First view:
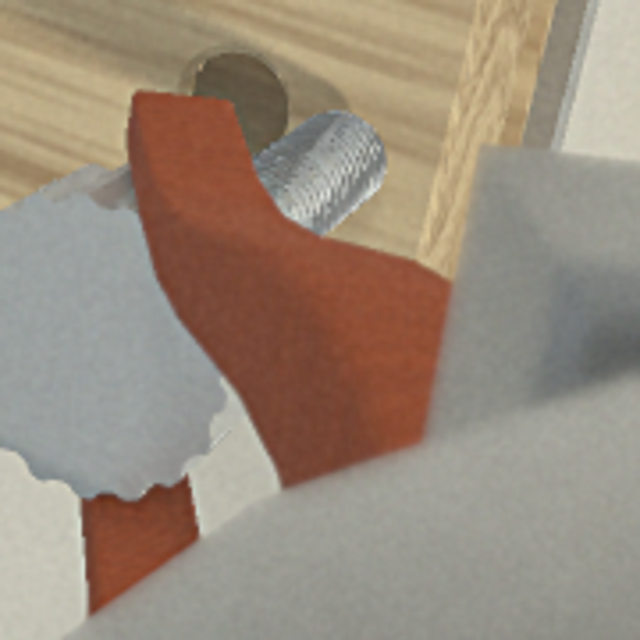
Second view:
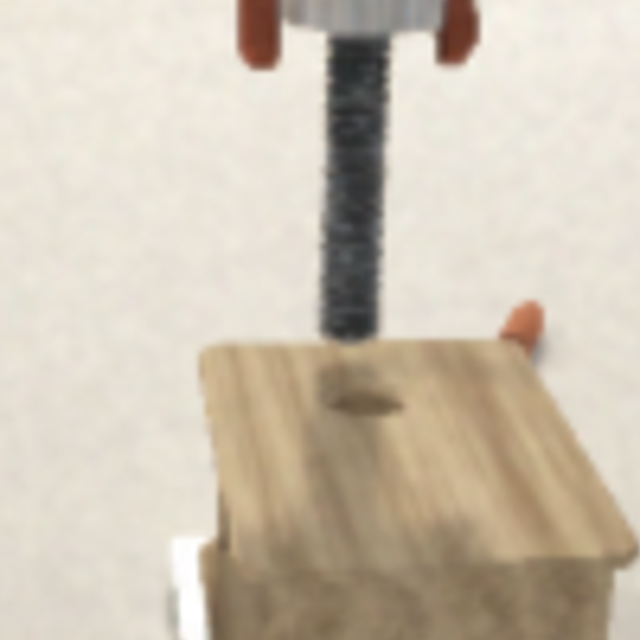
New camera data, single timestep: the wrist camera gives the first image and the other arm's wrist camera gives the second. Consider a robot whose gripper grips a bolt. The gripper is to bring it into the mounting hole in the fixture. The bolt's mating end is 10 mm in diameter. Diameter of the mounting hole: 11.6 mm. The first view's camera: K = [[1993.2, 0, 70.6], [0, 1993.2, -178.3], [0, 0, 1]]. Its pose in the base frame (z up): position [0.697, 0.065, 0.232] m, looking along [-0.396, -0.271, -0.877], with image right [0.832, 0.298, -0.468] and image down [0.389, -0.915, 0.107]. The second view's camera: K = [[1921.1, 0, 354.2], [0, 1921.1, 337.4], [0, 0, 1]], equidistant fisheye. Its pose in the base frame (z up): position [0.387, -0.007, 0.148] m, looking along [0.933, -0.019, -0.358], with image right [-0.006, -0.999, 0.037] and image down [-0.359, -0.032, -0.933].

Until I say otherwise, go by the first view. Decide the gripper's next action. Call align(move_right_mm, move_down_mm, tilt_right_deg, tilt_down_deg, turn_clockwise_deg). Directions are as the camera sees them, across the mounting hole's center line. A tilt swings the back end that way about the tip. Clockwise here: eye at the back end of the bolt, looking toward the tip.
align(-13.7, -2.2, 0, 0, 0)
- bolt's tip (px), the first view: (342, 156)
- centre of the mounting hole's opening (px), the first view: (234, 108)
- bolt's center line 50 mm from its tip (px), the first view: (122, 318)
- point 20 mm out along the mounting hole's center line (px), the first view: (152, 156)
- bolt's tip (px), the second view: (348, 333)
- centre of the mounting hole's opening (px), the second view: (365, 397)
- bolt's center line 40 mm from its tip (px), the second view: (358, 70)
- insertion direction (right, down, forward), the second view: [-0.04, 0.93, 0.36]
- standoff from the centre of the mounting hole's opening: 4.4 mm
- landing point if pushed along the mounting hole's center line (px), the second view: (347, 361)
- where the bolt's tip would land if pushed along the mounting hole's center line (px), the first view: (357, 145)
